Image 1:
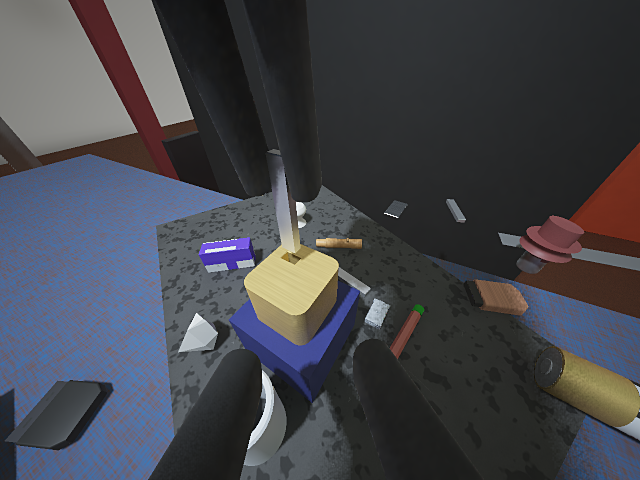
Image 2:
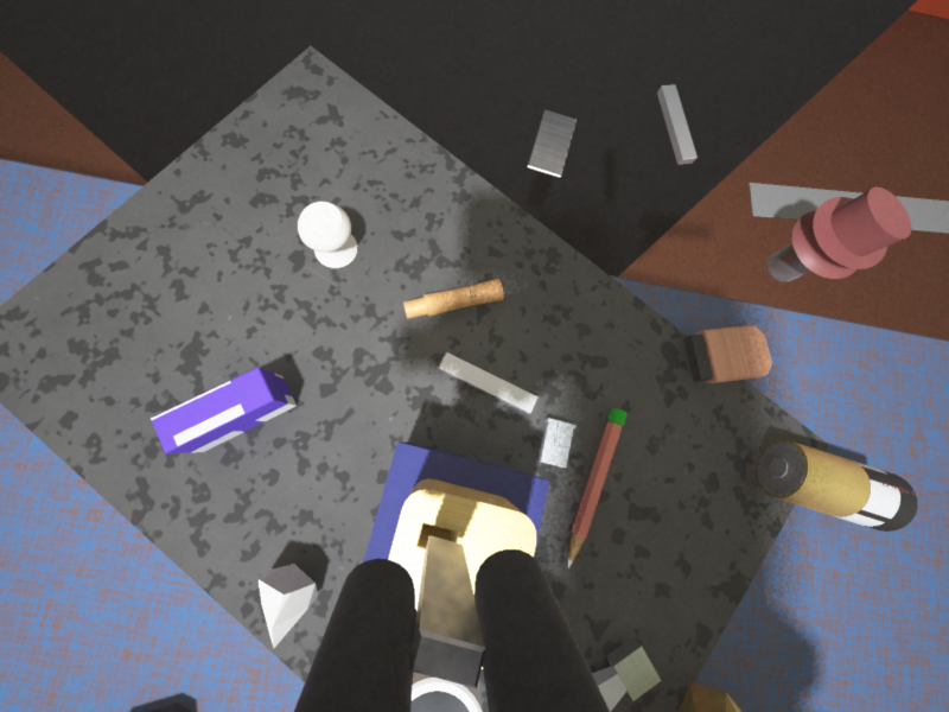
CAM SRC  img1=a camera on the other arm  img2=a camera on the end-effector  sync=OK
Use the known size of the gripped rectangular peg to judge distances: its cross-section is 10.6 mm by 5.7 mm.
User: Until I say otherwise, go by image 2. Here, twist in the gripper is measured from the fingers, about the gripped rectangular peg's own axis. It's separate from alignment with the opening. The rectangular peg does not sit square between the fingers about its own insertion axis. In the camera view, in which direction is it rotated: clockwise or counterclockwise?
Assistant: Clockwise
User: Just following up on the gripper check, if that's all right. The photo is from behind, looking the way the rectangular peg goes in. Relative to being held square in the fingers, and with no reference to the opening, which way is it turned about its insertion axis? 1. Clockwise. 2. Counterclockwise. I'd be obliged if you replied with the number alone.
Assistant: 1
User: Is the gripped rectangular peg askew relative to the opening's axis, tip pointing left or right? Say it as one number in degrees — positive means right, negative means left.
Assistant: 0
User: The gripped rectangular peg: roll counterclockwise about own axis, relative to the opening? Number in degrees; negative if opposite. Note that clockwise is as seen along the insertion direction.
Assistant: -1
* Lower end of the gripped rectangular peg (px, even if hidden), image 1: (291, 248)
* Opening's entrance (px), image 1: (291, 257)
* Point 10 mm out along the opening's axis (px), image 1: (289, 246)
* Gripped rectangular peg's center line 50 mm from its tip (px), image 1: (280, 173)
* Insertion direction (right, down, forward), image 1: [0.02, 0.76, 0.65]
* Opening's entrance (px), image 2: (438, 539)
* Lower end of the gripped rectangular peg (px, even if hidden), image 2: (443, 549)
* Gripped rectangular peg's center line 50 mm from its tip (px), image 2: (446, 628)
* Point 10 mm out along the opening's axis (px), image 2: (438, 547)
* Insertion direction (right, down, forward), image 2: [-0.07, 0.19, 0.98]
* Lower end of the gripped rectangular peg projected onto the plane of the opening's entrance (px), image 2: (443, 541)
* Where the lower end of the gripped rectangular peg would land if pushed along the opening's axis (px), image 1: (292, 258)
